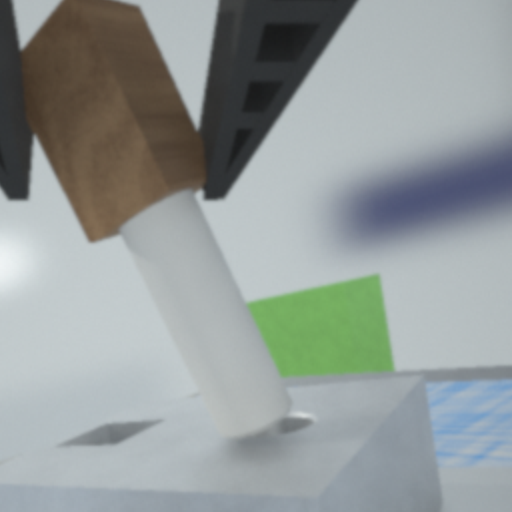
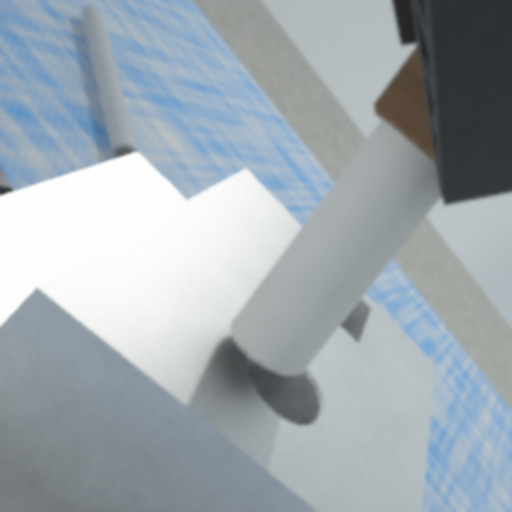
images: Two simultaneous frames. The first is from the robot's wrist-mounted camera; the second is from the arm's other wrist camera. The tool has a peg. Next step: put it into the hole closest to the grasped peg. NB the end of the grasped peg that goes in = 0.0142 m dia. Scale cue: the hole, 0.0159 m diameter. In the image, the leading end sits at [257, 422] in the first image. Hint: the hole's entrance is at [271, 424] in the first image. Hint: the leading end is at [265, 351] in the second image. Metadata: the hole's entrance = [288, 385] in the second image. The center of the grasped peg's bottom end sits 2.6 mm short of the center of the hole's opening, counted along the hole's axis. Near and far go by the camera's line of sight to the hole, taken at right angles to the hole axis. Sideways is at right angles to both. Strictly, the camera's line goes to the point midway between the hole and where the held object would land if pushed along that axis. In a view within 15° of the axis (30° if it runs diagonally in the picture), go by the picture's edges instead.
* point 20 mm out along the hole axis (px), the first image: [252, 323]
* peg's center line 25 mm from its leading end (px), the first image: [197, 298]
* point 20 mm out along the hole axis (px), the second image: [370, 319]
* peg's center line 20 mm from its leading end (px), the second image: [335, 259]
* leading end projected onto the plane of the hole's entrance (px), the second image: [255, 359]
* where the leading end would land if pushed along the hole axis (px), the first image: [260, 435]
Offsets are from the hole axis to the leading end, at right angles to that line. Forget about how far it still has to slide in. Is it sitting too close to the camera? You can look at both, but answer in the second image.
Yes
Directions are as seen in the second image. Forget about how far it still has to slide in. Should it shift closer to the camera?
No
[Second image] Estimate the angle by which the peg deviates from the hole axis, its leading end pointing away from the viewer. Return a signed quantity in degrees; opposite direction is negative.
-9
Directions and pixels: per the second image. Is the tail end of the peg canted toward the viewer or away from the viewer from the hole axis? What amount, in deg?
9° away
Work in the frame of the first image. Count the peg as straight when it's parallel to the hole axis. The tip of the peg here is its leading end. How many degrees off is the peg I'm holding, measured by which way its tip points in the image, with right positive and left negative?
14°
